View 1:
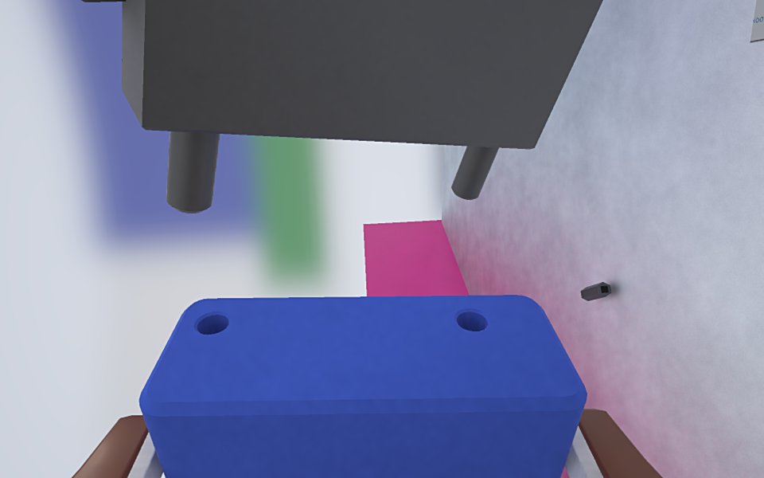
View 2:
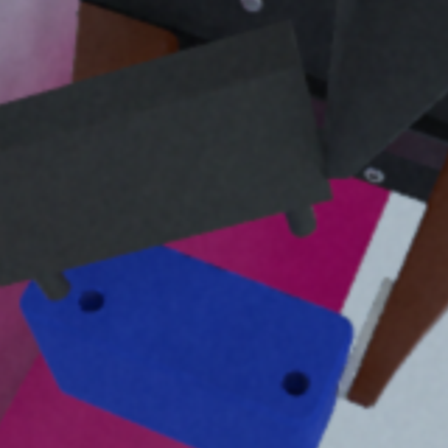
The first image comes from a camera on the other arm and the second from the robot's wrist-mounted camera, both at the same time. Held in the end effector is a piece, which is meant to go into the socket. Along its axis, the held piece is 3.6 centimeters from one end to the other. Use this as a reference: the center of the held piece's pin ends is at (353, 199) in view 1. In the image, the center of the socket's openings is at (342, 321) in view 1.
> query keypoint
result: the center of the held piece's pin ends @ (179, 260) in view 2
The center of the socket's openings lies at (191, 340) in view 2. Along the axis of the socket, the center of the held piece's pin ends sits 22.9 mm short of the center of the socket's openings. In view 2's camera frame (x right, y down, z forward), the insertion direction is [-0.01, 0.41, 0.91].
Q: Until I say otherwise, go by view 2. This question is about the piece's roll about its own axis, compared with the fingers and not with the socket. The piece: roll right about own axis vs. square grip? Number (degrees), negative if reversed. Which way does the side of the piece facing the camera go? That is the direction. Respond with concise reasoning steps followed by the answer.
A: Across its leading end, its midline runs from (47, 295) to (316, 225)
Square in the fingers, that would run from (48, 280) to (319, 239)
So it's rolled about 8° right
=> +8
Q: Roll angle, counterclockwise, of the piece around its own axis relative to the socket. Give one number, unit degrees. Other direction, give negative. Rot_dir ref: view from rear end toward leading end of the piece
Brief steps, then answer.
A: Across its leading end, its midline runs from (47, 295) to (316, 225)
Matched to the socket, that would run from (65, 233) to (308, 291)
So it's rolled about 32° counterclockwise
=> +32
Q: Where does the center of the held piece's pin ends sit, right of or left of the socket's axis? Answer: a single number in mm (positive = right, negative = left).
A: -0.4
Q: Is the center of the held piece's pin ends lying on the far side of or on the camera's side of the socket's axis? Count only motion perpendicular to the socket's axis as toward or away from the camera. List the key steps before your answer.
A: View 2: leading end at (179, 260), socket at (191, 340)
View 1: leading end at (353, 199), socket at (342, 321)
Let g be the gap along the axis, d the offset away from view 2's camera, and s the offset to the right in view 2
s ≈ -0.4 mm
In view 2 it looks 13.1 mm out along the axis: 0.43 g + 0.9 d = 13.1
In view 1 it looks 15.6 mm out along the axis: 0.77 g - 0.57 d - 0.3 s = 15.6
Solving: g = 22.8 mm, d = 3.7 mm
=> far side
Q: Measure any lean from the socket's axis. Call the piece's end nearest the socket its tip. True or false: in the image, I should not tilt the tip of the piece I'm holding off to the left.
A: False
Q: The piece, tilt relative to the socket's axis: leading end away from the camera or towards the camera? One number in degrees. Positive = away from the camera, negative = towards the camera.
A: -8
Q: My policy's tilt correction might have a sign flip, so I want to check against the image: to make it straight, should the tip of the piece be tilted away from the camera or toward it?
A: The tip should be tilted away from the camera.
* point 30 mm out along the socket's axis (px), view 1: (336, 139)
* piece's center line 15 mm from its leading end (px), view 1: (385, 85)
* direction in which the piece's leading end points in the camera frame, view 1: [-0.26, 0.84, 0.48]
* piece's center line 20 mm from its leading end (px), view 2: (138, 179)
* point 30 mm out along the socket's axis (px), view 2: (181, 256)
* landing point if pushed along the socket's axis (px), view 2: (187, 323)
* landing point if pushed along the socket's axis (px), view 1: (356, 332)
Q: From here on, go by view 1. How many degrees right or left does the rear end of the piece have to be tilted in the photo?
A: 15° left.
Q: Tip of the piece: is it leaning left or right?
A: Left.
